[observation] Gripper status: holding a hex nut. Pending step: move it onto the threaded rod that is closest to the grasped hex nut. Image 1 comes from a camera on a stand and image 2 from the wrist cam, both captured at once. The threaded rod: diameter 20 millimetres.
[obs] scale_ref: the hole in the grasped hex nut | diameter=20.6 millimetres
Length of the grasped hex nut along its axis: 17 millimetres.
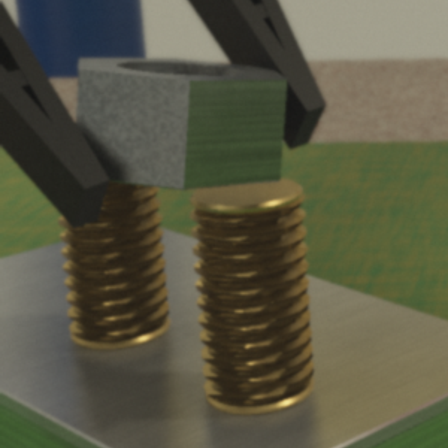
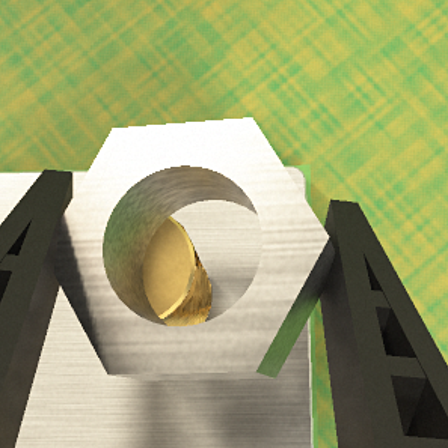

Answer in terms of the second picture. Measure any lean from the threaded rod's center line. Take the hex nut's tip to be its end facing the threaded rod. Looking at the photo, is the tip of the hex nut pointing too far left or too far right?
It's pointing too far right.
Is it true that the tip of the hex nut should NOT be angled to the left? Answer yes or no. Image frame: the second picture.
no
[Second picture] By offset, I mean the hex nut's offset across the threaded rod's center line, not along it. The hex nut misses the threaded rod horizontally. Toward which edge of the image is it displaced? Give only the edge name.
right
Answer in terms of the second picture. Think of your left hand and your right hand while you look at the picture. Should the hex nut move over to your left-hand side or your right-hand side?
It should move over to the left-hand side.
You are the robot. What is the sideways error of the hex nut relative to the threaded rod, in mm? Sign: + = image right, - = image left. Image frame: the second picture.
+12 mm
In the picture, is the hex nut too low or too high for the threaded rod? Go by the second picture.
It's too low in the picture.
